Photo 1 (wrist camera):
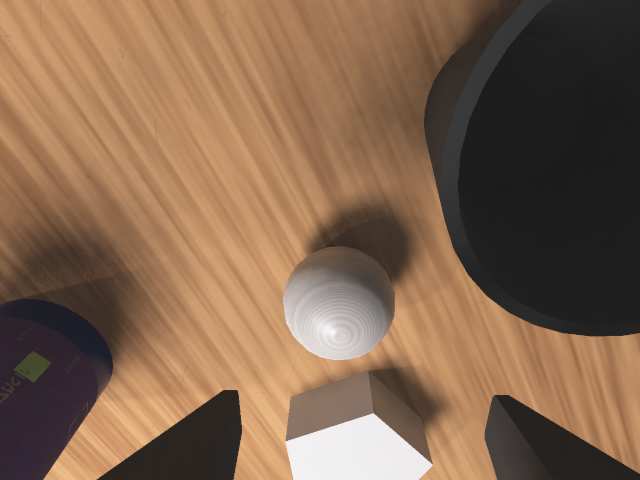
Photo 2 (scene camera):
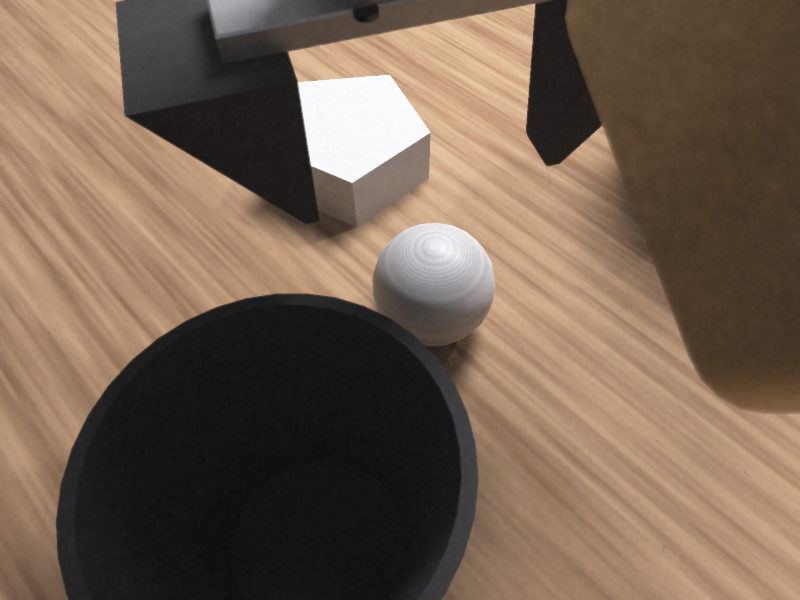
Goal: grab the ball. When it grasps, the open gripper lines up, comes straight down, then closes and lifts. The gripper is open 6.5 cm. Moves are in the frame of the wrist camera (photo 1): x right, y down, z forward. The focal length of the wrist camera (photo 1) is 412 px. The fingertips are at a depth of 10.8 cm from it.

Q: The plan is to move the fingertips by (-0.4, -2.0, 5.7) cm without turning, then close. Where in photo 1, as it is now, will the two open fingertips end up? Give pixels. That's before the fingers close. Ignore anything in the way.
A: (257, 303) and (420, 305)

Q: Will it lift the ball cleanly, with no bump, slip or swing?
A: Yes
